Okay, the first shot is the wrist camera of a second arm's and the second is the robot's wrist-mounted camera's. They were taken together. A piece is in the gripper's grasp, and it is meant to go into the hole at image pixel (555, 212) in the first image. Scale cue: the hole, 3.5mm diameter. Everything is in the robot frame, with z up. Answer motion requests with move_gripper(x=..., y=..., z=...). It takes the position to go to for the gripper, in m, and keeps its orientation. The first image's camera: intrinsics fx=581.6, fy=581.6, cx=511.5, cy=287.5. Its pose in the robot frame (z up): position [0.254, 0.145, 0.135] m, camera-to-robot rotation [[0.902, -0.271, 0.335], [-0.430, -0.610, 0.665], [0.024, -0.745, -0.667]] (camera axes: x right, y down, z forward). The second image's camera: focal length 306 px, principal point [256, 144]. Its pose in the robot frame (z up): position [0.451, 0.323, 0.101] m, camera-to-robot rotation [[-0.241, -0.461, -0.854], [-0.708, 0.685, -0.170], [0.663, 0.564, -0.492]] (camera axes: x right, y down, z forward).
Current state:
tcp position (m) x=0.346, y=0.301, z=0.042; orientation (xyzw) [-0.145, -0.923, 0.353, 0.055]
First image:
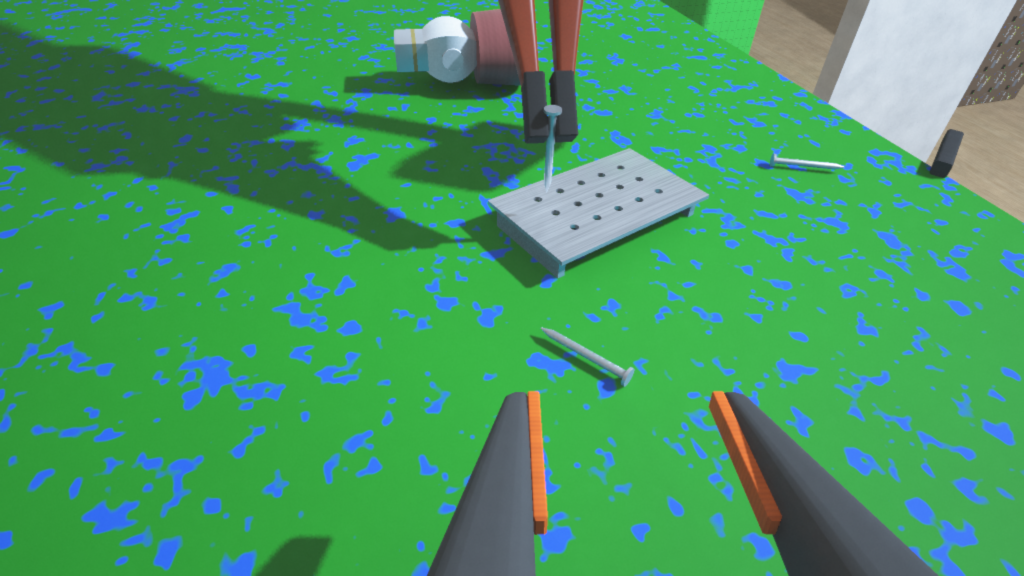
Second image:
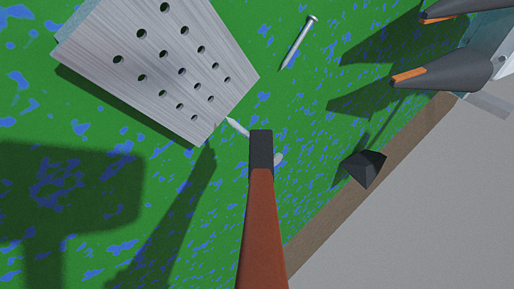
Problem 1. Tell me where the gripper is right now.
x=0.346, y=0.301, z=0.042
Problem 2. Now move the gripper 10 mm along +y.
move_gripper(x=0.346, y=0.311, z=0.042)
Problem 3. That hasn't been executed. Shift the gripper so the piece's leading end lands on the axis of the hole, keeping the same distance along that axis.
move_gripper(x=0.350, y=0.300, z=0.042)
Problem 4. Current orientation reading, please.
[-0.145, -0.923, 0.353, 0.055]
